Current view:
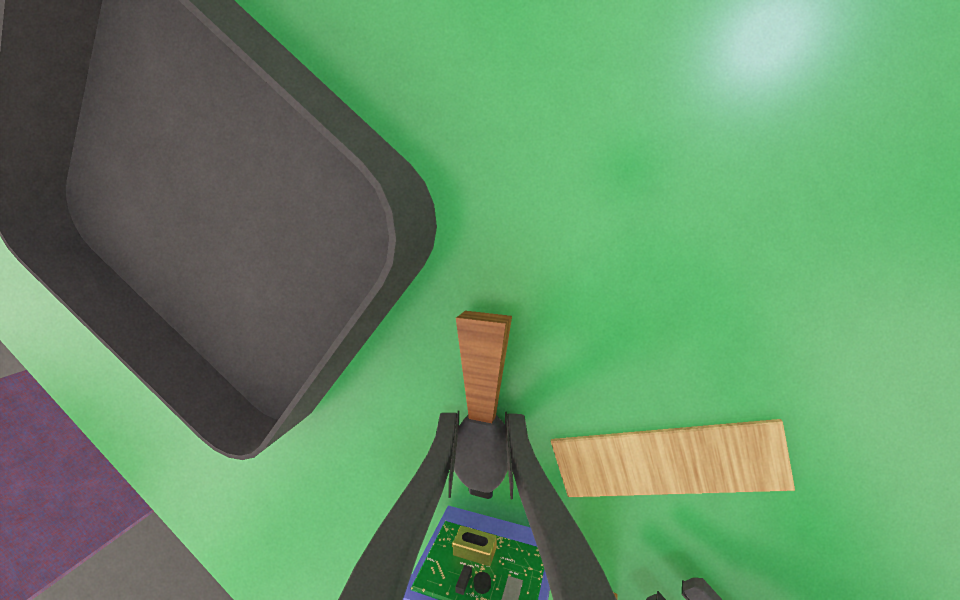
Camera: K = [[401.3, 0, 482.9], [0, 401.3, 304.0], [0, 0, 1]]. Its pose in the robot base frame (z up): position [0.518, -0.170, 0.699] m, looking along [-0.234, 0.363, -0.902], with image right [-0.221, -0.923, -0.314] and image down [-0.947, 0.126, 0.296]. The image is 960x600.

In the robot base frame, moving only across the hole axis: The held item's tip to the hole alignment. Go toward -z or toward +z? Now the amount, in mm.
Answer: 10.7 mm +z
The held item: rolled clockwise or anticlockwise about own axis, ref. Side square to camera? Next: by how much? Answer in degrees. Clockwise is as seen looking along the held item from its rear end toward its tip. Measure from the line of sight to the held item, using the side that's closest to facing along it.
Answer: 18° clockwise
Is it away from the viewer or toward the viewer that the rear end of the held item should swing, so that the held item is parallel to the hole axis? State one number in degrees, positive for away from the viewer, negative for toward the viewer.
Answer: -2
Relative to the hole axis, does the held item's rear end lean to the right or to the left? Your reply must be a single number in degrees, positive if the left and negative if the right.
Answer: -1
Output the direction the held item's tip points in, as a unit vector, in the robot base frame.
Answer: [-0.97, 0.24, 0.04]
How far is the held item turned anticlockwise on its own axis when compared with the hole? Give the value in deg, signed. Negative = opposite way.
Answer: 0
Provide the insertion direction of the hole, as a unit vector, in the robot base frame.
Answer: [-0.97, 0.23, 0.00]
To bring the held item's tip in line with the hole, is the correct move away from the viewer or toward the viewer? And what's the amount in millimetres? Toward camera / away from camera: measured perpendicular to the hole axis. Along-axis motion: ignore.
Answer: 10.4 mm toward
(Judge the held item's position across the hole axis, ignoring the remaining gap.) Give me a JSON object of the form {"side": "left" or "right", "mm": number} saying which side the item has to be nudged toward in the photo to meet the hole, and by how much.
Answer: {"side": "left", "mm": 2.7}
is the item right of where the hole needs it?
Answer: yes
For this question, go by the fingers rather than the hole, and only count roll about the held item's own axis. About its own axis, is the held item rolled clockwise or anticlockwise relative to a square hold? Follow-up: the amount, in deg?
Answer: 18° clockwise
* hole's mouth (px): (474, 539)
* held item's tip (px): (480, 493)
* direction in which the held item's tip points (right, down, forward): [-0.02, 0.96, 0.27]
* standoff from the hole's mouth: 14.5 mm
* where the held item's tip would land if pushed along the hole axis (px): (480, 519)
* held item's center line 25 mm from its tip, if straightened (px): (480, 446)
